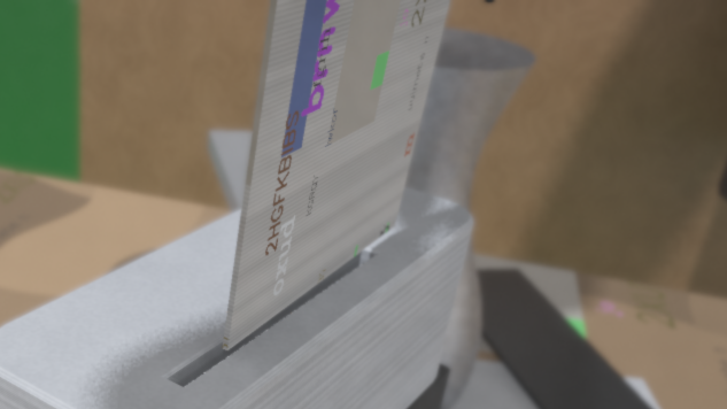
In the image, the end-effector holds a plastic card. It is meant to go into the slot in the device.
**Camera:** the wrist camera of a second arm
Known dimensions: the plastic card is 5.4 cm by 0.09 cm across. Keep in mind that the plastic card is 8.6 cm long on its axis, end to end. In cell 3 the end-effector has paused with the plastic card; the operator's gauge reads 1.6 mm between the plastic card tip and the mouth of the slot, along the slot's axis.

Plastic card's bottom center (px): (319, 280)
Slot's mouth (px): (286, 305)
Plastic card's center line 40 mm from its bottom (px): (370, 30)
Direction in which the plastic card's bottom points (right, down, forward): [-0.10, 0.83, 0.55]
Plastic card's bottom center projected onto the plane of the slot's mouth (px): (318, 289)
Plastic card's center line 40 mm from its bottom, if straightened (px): (358, 25)

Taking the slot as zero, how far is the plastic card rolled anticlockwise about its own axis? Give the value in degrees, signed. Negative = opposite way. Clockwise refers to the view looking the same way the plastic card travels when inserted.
1.1

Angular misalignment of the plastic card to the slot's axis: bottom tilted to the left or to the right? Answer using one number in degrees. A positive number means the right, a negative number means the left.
-2.3

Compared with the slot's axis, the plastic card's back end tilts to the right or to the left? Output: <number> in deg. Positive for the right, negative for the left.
2.3

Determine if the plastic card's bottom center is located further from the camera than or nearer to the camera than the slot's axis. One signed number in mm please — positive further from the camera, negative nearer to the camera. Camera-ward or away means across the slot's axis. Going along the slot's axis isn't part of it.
6.9

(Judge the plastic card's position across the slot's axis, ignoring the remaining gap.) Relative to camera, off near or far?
Far

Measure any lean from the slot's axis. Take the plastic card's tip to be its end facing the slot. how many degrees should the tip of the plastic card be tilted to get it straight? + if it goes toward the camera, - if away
+2.6°

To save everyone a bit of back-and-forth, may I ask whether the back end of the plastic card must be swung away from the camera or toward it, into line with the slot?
Away
